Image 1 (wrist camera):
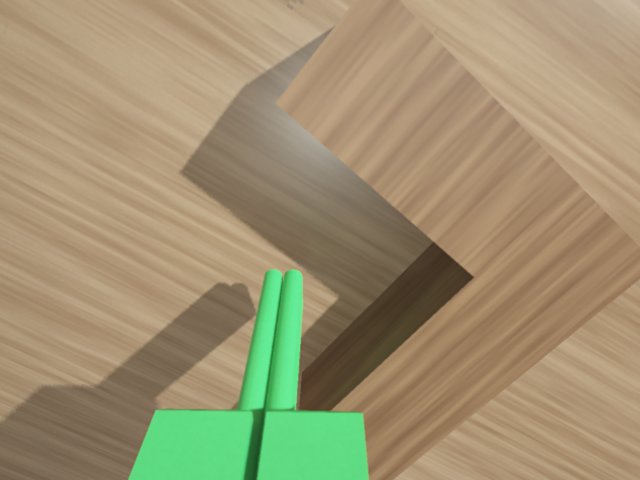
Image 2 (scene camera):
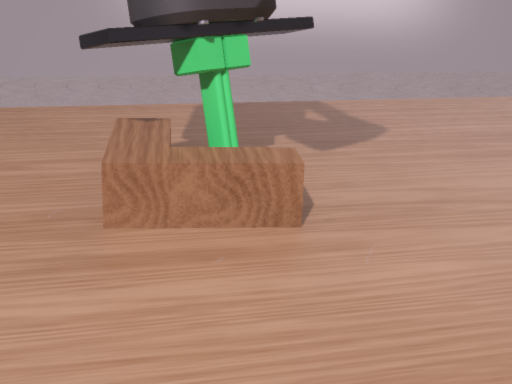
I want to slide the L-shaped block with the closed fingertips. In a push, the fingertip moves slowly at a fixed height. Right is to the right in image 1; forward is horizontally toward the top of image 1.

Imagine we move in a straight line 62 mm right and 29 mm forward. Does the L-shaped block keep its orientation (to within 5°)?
No.

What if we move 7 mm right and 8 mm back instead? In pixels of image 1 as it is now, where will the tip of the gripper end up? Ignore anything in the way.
[313, 318]

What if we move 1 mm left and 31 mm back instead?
[282, 392]

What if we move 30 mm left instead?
[162, 289]

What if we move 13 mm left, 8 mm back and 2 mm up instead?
[233, 322]

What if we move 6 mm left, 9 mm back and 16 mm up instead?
[251, 362]

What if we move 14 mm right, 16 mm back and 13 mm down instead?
[339, 320]
